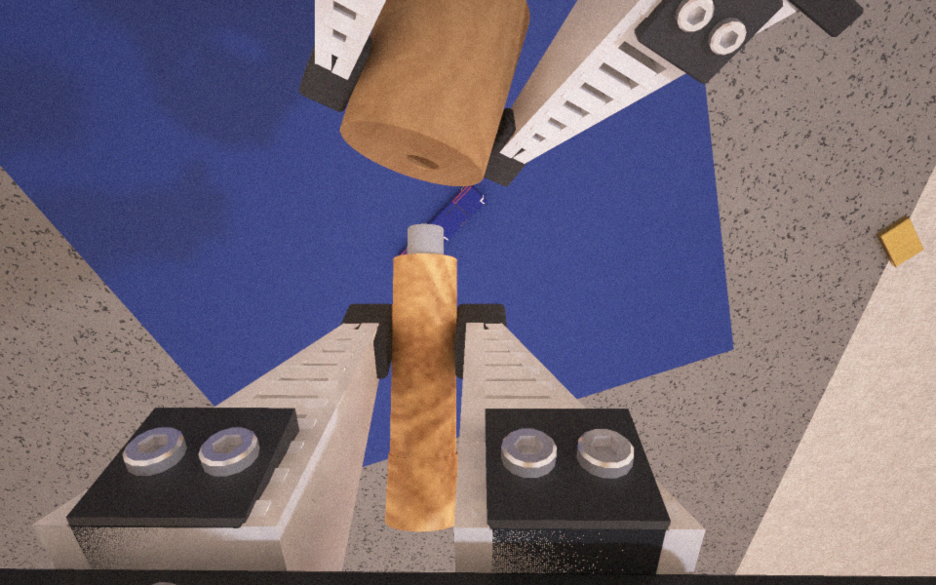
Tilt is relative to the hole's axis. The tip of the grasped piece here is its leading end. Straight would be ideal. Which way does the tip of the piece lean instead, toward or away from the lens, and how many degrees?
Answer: Away from the lens, 4°

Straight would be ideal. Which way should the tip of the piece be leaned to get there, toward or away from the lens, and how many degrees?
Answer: Toward the lens, 4°

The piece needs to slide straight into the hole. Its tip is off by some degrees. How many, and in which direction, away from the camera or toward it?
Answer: 4 degrees, away from the camera.

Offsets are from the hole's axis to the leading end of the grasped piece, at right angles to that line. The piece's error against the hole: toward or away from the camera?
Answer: Toward

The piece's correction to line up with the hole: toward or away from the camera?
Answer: Away

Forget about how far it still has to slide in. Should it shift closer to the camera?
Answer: No

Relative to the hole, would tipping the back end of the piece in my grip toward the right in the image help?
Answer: No

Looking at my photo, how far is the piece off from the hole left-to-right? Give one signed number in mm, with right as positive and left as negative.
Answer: +4.7 mm
